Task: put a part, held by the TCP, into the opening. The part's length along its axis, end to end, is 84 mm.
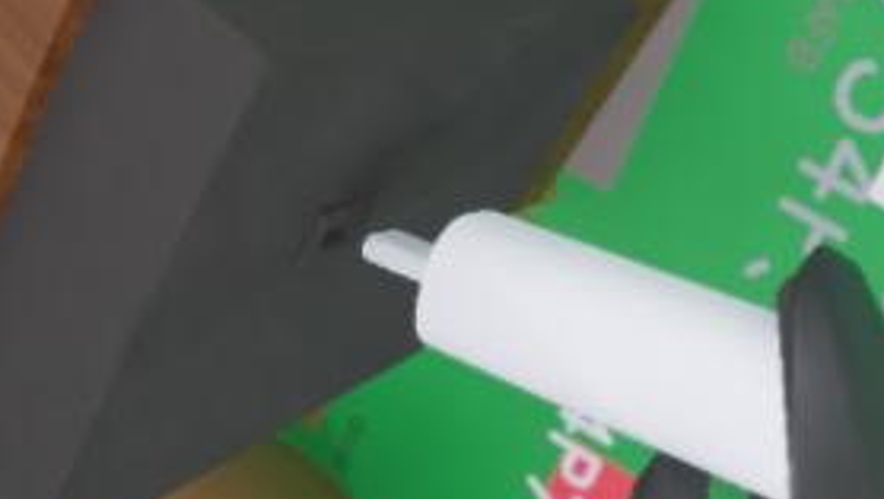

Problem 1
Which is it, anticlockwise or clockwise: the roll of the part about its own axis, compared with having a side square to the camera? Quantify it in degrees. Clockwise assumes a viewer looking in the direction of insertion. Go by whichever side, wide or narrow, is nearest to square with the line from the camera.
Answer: Anticlockwise, 19°
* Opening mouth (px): (340, 233)
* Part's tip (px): (380, 244)
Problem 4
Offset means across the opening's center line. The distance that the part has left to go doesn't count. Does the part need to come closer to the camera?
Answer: Yes.
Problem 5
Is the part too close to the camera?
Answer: No.
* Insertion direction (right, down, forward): [-0.77, -0.61, 0.17]
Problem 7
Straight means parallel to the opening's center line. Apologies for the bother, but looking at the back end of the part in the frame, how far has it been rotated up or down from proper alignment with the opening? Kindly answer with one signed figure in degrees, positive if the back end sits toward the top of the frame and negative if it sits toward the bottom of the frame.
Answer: +15°
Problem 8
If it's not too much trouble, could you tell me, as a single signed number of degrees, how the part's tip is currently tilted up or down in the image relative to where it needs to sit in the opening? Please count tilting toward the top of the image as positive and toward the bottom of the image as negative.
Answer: -15°
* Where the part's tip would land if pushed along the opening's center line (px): (359, 225)
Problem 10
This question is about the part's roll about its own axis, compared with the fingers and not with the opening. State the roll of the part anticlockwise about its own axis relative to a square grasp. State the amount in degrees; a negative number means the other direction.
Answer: -1
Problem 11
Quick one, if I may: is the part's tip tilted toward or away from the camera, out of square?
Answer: Away
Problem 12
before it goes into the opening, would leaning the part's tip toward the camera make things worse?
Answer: no
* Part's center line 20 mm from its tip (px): (563, 319)
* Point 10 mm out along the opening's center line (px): (420, 301)
